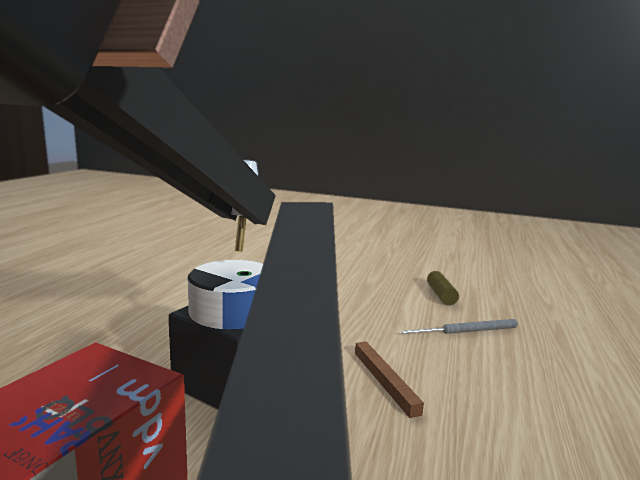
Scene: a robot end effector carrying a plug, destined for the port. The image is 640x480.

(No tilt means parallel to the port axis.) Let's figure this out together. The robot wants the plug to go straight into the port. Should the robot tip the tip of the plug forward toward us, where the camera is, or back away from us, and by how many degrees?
Back away from us, 11 degrees.

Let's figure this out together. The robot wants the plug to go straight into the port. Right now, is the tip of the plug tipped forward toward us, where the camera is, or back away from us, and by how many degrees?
Forward toward us, 11 degrees.

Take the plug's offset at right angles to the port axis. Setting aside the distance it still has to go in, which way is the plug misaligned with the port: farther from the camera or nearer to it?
Farther

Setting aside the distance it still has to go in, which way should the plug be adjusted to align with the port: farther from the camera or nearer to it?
Nearer

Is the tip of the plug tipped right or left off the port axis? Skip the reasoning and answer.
Left

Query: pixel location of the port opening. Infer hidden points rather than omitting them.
(244, 273)

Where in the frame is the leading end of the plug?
(238, 251)

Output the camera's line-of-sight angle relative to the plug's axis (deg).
83

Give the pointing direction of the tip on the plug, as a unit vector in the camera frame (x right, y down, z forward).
[-0.12, 0.99, 0.07]

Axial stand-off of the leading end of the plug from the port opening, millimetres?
9 mm

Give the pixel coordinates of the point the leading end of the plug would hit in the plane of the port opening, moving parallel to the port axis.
(238, 270)
